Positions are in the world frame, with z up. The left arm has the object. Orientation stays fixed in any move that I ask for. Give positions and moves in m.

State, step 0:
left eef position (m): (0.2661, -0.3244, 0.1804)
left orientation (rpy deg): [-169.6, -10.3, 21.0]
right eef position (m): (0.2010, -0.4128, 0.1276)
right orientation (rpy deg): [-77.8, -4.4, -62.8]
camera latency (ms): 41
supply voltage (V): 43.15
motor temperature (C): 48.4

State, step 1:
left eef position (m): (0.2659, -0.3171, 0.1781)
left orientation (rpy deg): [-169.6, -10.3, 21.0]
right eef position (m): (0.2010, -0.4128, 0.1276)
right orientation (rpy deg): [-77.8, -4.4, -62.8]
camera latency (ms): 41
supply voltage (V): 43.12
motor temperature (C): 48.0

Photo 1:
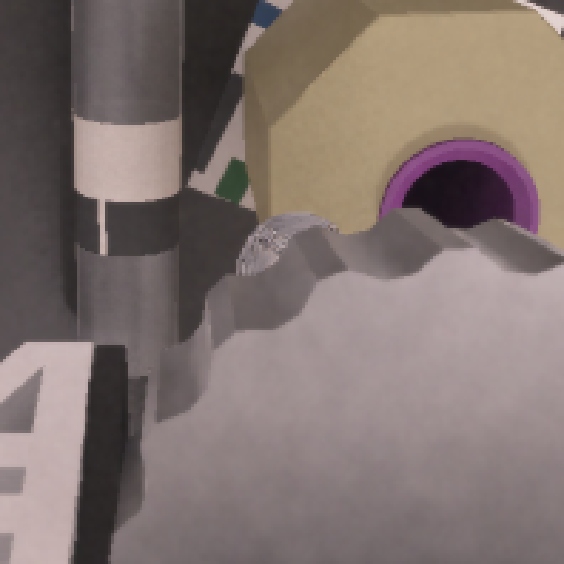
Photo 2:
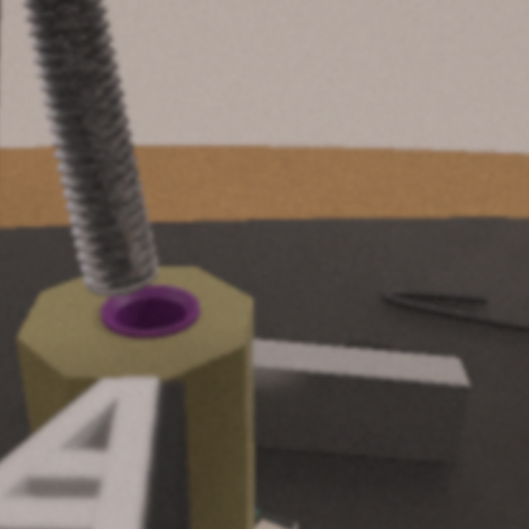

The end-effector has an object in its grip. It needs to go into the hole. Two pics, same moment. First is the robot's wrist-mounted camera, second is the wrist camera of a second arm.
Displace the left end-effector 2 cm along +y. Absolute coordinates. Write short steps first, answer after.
Now at (0.2659, -0.3171, 0.1781)
Move by (0.0000, 0.0200, 0.0000)
x: 0.2659 + 0.0000 = 0.2659
y: -0.3171 + 0.0200 = -0.2971
z: 0.1781 + 0.0000 = 0.1781
Answer: (0.2659, -0.2971, 0.1781)
